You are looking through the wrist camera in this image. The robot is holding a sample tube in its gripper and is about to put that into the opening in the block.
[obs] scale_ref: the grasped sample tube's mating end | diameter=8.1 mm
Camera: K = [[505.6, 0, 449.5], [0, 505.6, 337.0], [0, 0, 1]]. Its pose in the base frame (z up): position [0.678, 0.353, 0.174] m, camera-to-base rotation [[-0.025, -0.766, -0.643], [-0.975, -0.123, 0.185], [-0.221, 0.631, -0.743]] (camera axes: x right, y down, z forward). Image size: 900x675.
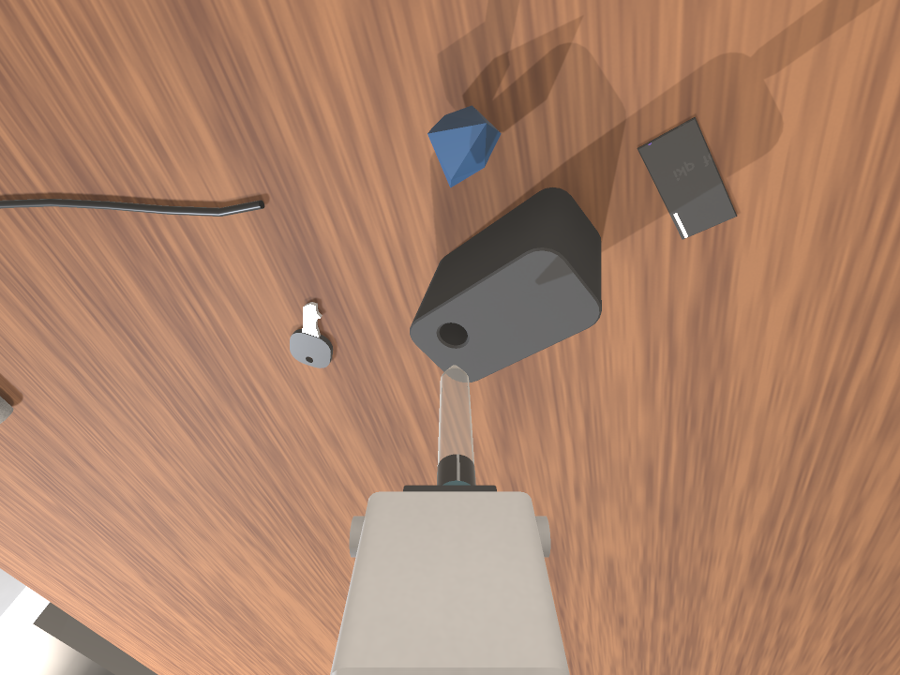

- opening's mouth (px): (452, 335)
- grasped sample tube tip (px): (454, 367)
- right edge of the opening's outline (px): (466, 340)
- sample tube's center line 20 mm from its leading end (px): (455, 406)
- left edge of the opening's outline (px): (439, 331)
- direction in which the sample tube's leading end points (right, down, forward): [0.00, -0.44, 0.90]
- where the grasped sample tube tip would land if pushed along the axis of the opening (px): (467, 326)
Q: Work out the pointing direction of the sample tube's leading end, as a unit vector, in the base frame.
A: [-0.24, 0.22, -0.95]
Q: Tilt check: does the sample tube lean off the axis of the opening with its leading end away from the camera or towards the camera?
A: away
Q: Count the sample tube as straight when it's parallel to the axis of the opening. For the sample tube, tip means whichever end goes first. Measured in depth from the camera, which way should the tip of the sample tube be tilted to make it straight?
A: Toward the camera
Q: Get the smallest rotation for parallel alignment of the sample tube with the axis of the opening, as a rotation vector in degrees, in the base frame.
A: [-13, -14, 0]
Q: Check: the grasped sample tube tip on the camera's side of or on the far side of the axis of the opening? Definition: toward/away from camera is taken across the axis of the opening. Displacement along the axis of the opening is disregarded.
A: camera's side
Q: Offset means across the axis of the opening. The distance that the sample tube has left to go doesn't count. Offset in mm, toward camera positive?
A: 5.7 mm
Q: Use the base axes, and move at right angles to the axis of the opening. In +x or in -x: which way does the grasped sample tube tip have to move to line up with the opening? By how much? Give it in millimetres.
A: 4.6 mm -x
